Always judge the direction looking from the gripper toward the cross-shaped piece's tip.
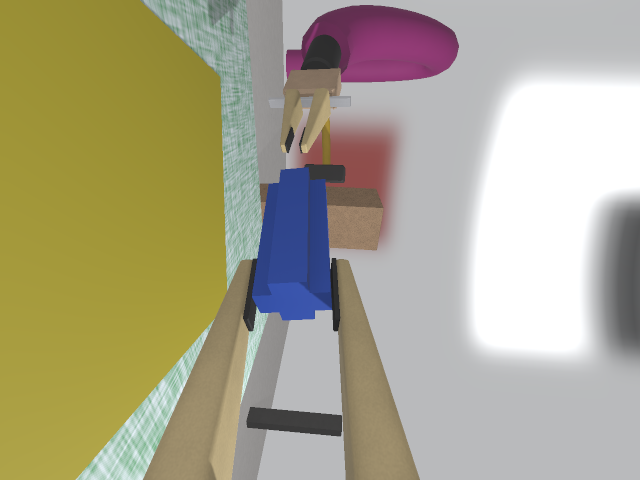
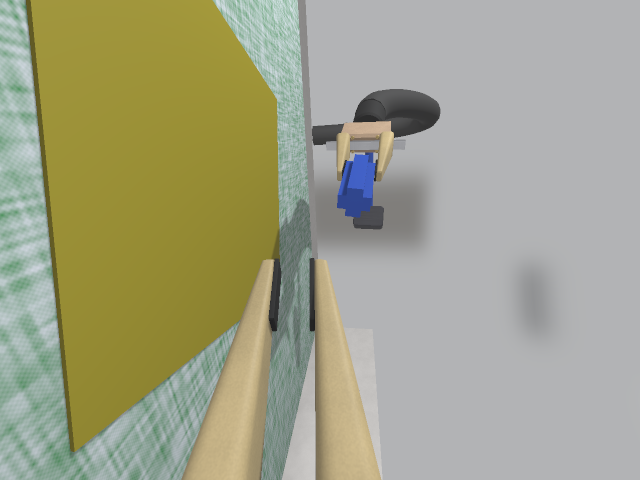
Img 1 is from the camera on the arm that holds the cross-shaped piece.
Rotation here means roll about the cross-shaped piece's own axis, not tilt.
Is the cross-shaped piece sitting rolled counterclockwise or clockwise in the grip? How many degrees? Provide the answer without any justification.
counterclockwise, 5°

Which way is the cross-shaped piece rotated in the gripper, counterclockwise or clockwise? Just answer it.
counterclockwise
